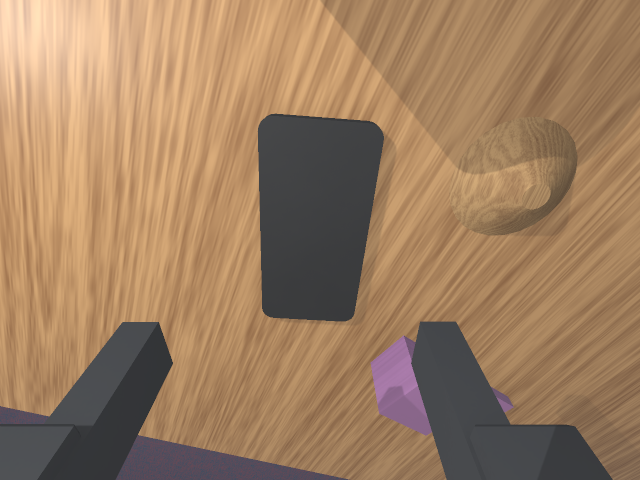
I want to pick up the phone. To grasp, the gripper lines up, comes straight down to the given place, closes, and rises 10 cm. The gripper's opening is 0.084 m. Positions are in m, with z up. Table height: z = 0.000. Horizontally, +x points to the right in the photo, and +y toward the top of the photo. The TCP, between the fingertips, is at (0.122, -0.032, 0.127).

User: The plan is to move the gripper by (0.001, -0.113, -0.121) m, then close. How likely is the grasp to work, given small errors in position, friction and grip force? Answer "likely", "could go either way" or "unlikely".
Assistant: unlikely
